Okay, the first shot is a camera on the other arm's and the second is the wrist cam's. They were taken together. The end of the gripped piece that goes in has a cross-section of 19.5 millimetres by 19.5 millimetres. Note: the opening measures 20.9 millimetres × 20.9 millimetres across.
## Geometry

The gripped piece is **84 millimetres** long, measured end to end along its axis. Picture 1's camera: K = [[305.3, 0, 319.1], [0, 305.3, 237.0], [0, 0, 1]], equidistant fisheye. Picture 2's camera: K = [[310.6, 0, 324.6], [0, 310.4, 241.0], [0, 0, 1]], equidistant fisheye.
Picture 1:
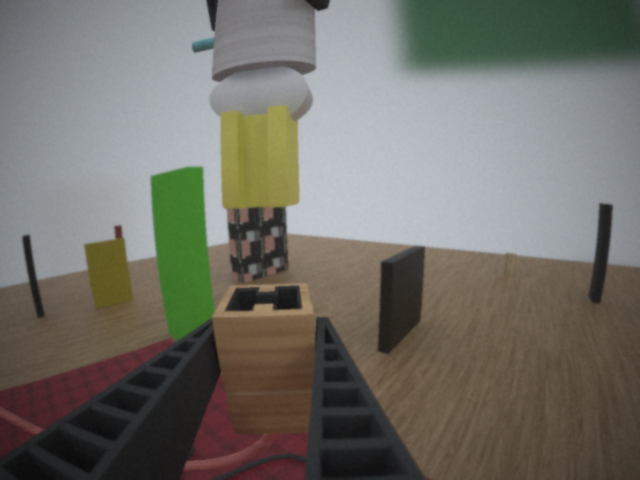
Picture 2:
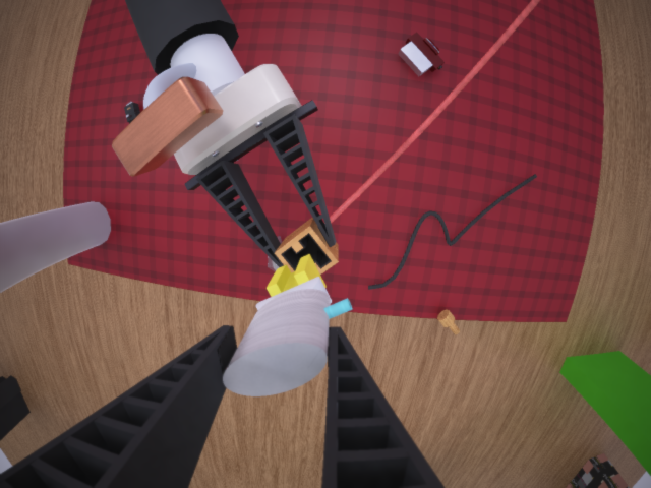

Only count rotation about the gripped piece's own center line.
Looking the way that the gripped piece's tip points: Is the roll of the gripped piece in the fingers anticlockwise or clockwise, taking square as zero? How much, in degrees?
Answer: 23.8 degrees anticlockwise
